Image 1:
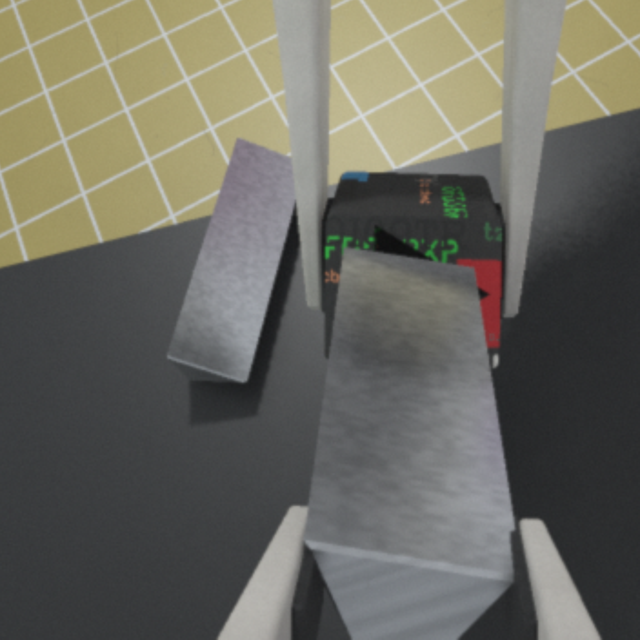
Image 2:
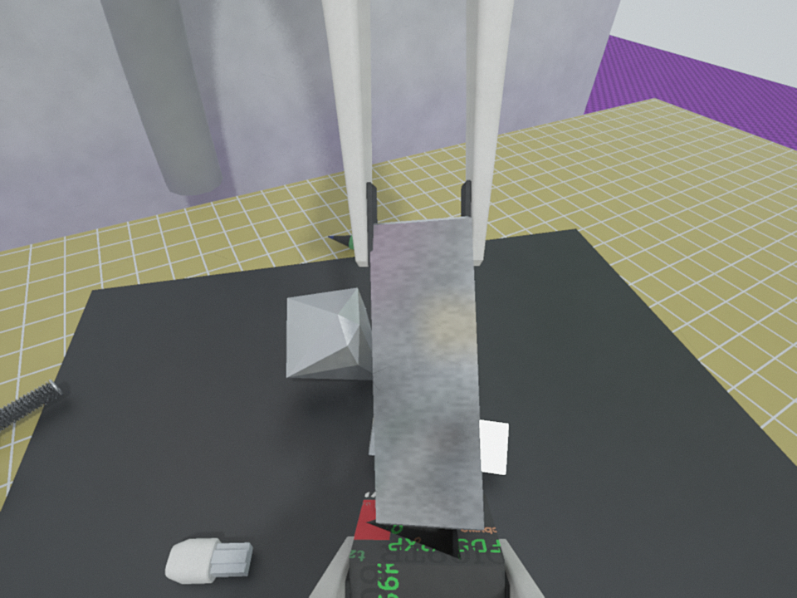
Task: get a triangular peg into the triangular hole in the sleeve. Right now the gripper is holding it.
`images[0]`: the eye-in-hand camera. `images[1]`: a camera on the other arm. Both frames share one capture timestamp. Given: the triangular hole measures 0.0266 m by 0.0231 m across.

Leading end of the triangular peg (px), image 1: (403, 290)
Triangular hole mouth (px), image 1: (412, 291)
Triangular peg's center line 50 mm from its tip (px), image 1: (403, 474)
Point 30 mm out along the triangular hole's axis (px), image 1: (411, 363)
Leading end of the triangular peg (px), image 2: (432, 514)
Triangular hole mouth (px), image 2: (425, 523)
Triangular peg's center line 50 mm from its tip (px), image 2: (426, 313)
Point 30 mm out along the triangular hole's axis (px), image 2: (423, 406)
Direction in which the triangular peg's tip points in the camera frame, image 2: [0.03, 1.00, -0.07]
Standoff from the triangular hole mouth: 3 mm
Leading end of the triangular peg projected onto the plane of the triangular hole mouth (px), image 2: (432, 526)
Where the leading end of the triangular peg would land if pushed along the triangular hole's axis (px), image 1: (403, 283)
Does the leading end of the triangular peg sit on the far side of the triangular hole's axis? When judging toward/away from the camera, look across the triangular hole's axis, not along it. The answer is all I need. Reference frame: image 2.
No
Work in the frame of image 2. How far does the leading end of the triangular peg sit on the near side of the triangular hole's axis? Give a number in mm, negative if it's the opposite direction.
1
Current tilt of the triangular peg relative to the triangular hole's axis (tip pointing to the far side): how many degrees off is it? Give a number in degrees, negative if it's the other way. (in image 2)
-7
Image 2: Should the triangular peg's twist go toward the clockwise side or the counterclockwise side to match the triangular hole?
clockwise
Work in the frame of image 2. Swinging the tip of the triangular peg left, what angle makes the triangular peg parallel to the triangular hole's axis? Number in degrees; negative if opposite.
1
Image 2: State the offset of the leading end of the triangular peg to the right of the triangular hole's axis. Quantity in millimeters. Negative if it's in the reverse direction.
2
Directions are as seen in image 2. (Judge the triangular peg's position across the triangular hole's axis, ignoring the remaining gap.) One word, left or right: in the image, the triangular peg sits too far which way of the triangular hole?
right
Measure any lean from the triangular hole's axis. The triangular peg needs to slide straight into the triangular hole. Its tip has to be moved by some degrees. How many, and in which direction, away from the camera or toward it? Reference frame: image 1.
7 degrees, away from the camera.
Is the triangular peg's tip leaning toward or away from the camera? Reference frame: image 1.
It's leaning toward the camera.
